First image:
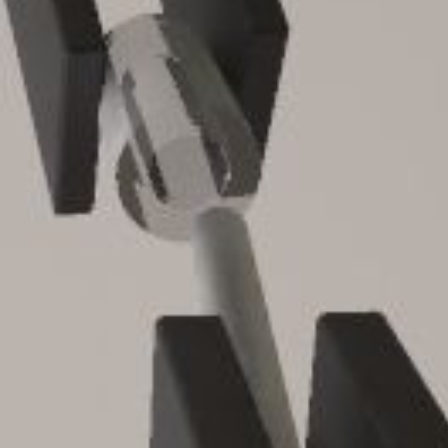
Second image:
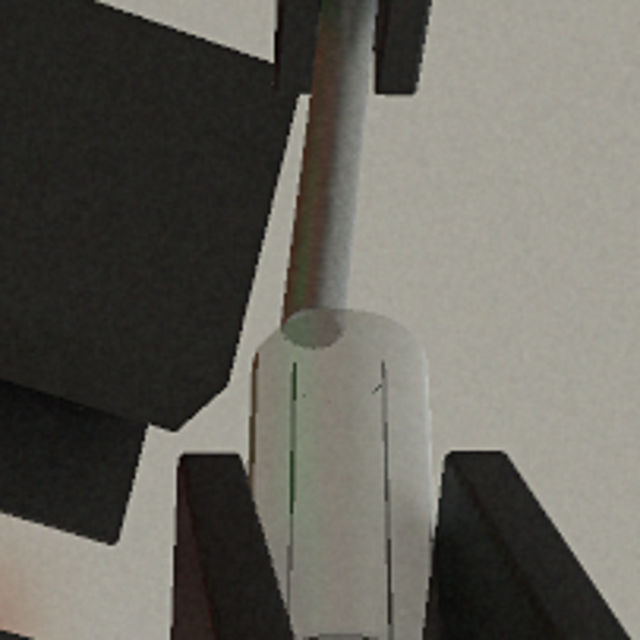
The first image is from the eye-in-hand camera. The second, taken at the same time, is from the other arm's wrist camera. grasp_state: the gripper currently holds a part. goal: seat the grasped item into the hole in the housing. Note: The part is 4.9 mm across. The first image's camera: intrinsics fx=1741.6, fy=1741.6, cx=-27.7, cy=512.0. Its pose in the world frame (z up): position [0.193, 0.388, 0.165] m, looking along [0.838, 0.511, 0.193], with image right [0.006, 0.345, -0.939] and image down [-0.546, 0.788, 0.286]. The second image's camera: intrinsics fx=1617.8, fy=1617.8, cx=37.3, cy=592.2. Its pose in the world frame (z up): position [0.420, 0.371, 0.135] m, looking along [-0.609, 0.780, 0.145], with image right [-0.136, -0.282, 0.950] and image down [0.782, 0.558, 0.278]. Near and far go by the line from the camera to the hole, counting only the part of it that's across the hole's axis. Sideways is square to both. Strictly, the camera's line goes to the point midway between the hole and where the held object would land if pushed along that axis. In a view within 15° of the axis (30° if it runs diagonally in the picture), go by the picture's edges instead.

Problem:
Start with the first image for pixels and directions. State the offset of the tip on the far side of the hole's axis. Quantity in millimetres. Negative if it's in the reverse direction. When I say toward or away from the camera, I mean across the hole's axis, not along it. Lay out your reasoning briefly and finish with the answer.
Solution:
The first image: tip at (218, 233), hole at (188, 173)
The second image: tip at (312, 329), hole at (338, 371)
Let g be the gap along the axis, d the offset away from the first image's camera, and s the offset to the right in the first image
s ≈ 0.4 mm
In the first image it looks 5.5 mm out along the axis: 0.35 g + 0.94 d = 5.5
In the second image it looks 3.2 mm out along the axis: 0.73 g - 0.59 d + 0.33 s = 3.2
Solving: g = 6.9 mm, d = 3.3 mm
So: +3.3

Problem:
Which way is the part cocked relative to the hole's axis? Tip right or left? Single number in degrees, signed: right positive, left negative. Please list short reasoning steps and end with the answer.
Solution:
Tip at (218, 233)
20 mm back along its center line: (237, 332)
If it were straight, that would be at (258, 332)
The difference has a component of 19.5 px left
At about 13.99 px/mm, that's 19.5 / 13.99 = 1.4 mm
Its rear end leans asin(1.4 / 20) = 4° that way, so its tip points right
So: +4
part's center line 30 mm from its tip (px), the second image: (340, 79)
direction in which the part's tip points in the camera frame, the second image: [-0.18, 0.81, -0.56]
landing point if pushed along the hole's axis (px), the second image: (311, 396)
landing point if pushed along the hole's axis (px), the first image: (206, 205)

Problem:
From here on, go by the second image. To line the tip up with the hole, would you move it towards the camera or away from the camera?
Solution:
towards

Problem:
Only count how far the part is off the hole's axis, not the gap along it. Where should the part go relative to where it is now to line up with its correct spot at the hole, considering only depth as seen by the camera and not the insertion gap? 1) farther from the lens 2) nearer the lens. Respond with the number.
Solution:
2
